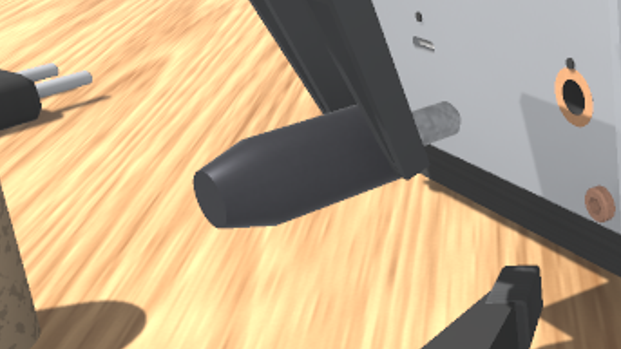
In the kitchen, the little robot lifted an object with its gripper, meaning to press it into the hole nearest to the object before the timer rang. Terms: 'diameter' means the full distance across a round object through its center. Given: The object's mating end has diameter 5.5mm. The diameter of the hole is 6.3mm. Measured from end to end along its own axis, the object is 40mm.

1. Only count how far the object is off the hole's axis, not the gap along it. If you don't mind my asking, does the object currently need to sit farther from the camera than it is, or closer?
closer
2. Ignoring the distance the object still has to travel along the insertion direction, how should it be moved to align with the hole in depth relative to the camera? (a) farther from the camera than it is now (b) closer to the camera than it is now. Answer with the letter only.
b
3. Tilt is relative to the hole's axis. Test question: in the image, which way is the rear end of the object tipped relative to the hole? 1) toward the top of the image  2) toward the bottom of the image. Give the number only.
2
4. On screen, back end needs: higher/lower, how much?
Higher, 2°
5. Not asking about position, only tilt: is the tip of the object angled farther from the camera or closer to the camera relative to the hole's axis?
Farther
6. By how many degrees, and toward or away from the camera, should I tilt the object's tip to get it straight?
7 degrees, toward the camera.
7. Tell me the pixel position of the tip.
(452, 116)
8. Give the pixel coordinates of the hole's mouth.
(573, 97)
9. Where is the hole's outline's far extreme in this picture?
(563, 100)
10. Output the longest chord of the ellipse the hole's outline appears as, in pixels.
37 px
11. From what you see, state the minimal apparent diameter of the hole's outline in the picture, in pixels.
21 px
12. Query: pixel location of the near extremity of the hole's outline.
(583, 94)
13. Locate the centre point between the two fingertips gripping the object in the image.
(385, 155)
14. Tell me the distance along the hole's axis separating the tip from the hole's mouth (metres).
0.0224 m
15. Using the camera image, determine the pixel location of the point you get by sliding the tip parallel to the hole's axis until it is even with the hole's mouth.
(566, 83)
